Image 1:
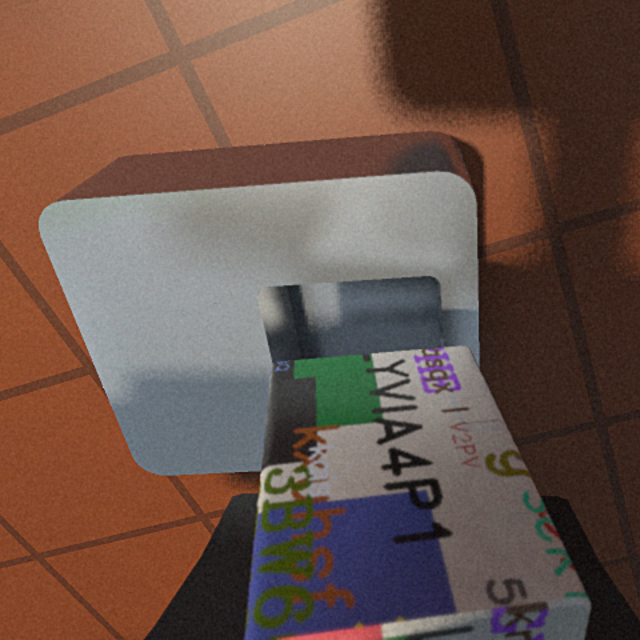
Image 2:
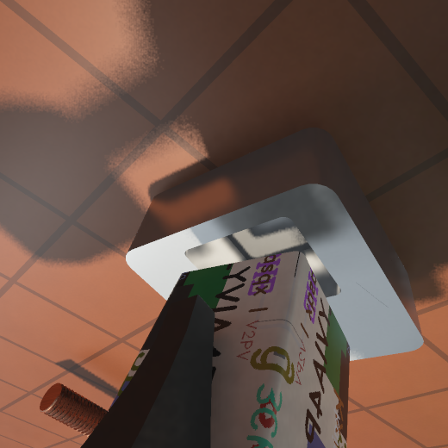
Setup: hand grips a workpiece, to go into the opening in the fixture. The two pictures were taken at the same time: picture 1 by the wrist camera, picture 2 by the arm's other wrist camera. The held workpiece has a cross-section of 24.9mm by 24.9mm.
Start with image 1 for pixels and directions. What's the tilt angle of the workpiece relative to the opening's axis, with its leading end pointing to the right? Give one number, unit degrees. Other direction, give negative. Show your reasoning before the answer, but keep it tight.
Leading end at (375, 431)
20 mm back along its center line: (397, 569)
If it were straight, that would be at (367, 579)
The difference has a component of 28.9 px to the right
At about 10.0 px/mm, that's 28.9 / 10.0 = 2.9 mm
Its tail end leans asin(2.9 / 20) = 8° that way, so its leading end points to the left
So: -8

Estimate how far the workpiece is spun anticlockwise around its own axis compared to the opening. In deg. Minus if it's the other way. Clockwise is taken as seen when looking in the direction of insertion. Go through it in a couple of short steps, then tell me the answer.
Across its leading end, its midline runs from (279, 440) to (467, 421)
Matched to the opening, that would run from (280, 446) to (467, 415)
So it's rolled about 5° clockwise
So: -5

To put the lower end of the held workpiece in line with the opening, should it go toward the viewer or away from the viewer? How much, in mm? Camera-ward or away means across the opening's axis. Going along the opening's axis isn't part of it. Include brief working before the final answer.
Image 1: leading end at (375, 431), opening at (357, 356)
Image 2: leading end at (264, 310), opening at (263, 272)
Let g be the gap along the axis, d the offset away from image 1's camera, and s the offset to the right in image 1
s ≈ 3.3 mm
In image 1 it looks 9.4 mm out along the axis: 0.62 g + 0.79 d - 0.02 s = 9.4
In image 2 it looks 6.8 mm out along the axis: 0.78 g - 0.26 d - 0.56 s = 6.8
Solving: g = 12.0 mm, d = 2.6 mm
So: 2.6 mm toward

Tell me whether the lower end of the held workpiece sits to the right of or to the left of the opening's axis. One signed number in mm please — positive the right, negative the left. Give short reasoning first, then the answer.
Leading end at (375, 431), opening at (357, 356)
Gap along the axis ≈ 12.0 mm
Pushed straight in, it lands at (378, 372)
Its miss has a component of 22.0 px to the right
Scale that way ≈ 6.68 px/mm
Offset = 22.0 / 6.68 = 3.3 mm
So: 3.3

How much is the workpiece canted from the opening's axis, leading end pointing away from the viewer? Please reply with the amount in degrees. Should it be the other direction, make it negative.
4

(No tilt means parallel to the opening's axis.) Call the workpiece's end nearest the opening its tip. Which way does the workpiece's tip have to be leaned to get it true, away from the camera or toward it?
Toward

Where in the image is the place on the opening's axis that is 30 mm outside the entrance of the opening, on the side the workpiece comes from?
(337, 541)

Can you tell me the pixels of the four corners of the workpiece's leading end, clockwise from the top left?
(269, 360), (471, 343), (462, 489), (287, 510)

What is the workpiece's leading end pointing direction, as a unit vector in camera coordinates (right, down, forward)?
[-0.13, -0.41, 0.90]

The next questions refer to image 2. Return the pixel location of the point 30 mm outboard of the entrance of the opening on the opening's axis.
(245, 423)

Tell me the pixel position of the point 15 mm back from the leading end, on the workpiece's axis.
(244, 385)

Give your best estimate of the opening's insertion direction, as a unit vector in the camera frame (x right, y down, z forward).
[0.14, -0.63, 0.76]

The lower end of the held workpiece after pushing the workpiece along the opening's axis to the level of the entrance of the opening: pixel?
(269, 261)

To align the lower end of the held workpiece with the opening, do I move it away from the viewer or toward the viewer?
away
